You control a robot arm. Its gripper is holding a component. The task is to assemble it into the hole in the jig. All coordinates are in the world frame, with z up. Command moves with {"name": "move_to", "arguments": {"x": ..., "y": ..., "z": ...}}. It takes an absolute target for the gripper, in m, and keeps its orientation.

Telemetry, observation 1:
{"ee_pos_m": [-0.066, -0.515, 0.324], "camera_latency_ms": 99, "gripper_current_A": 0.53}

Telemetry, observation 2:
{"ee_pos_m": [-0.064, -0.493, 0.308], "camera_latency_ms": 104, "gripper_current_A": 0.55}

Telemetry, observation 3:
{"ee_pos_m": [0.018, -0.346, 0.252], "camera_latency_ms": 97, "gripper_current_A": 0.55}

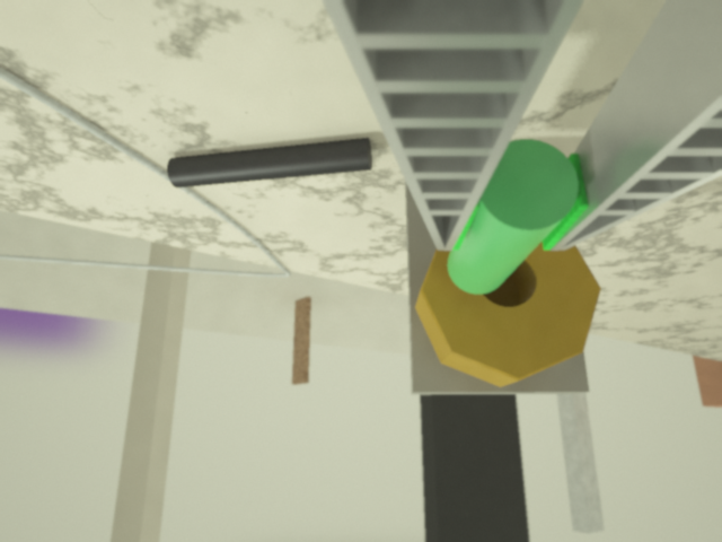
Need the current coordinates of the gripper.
[0.018, -0.346, 0.252]
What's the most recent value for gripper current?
0.55 A
